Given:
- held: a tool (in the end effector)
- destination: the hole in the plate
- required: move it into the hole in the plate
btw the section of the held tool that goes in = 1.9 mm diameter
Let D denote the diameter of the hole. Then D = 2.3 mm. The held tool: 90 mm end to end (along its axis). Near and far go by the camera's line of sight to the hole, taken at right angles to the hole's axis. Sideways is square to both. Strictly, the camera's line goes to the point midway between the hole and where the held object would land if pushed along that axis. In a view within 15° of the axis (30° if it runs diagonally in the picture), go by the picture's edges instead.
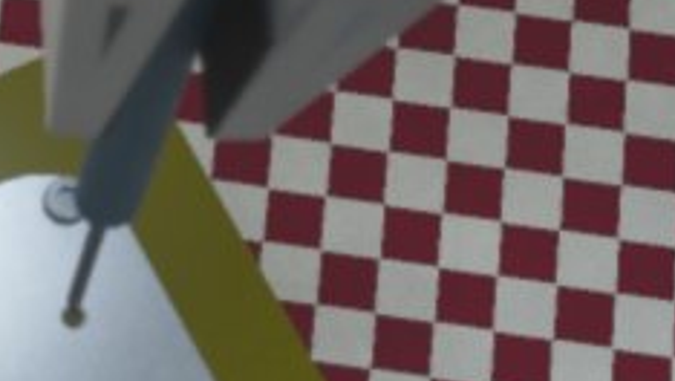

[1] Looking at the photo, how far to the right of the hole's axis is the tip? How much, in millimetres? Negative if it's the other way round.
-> -0.7
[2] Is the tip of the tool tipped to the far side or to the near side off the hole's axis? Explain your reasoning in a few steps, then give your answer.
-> If it were straight, the tool would be seen about 23° from end-on
It's seen about 19° from end-on
Its tail end leans 23 - 19 = 4° to the near side, so its tip points to the far side
=> Far side
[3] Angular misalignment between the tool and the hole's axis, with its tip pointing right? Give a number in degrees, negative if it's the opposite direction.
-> 4
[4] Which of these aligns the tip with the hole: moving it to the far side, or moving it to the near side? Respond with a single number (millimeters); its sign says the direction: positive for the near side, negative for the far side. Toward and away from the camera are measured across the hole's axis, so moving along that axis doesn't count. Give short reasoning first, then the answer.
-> Tip at (71,308), hole at (73,317)
Gap along the axis ≈ 4.6 mm
Pushed straight in, it lands at (64,322)
Its miss has a component of 9.1 px to the near side
Scale that way ≈ 7.93 px/mm
Offset = 9.1 / 7.93 = 1.1 mm
=> -1.1
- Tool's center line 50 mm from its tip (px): (128,132)
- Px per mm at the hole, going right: 8.5
